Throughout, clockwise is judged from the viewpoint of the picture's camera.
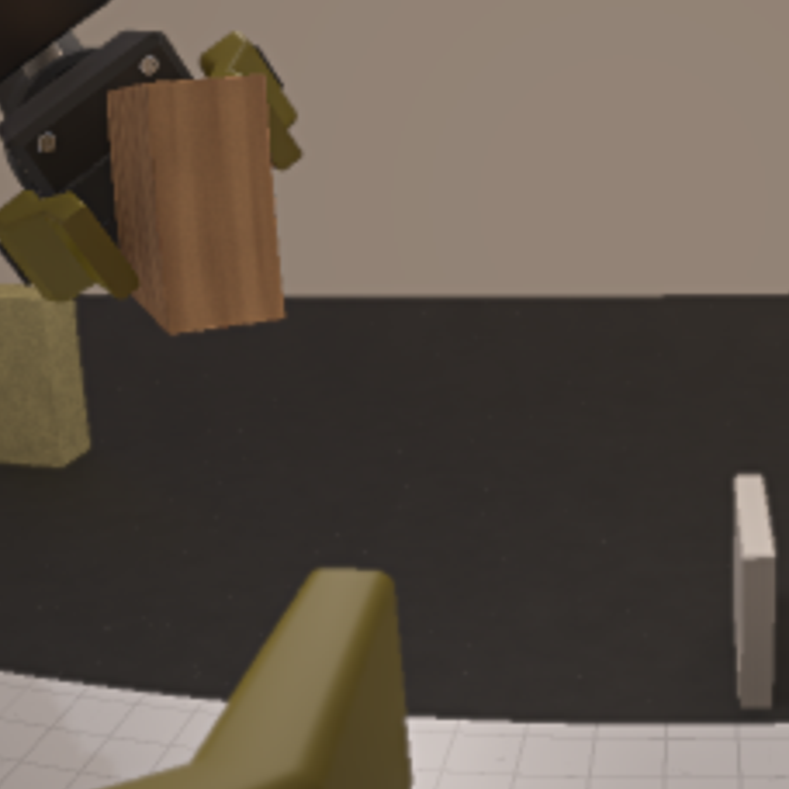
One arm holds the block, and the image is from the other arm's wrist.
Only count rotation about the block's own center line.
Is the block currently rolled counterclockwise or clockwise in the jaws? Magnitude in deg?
Clockwise, 32°
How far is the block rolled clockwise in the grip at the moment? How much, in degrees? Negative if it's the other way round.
+32
